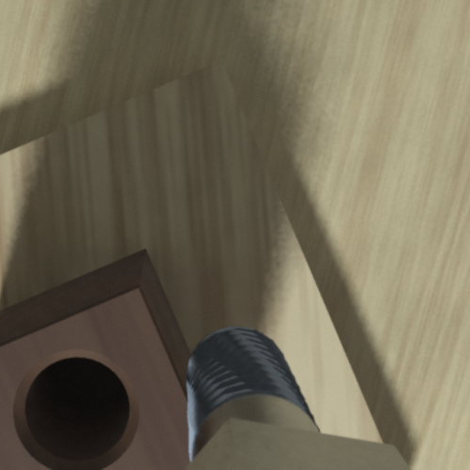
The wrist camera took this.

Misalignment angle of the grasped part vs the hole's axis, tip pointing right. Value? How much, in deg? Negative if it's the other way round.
1
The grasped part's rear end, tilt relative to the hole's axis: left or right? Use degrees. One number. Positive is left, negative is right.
1
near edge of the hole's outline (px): (76, 359)
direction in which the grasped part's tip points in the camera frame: [0.02, -0.11, 0.99]
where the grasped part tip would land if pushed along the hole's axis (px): (234, 369)
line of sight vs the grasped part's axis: 20°
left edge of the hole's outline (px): (23, 411)
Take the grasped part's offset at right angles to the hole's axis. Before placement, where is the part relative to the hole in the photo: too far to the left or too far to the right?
It's too far to the right.
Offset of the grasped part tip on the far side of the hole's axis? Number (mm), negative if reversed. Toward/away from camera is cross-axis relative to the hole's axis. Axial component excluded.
-8.9
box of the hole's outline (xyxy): [23, 359, 129, 464]
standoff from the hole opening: 2.5 mm
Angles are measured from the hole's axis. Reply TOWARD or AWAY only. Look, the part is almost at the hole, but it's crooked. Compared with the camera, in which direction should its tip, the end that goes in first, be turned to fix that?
AWAY
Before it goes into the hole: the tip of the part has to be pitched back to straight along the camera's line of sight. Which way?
Away from the lens
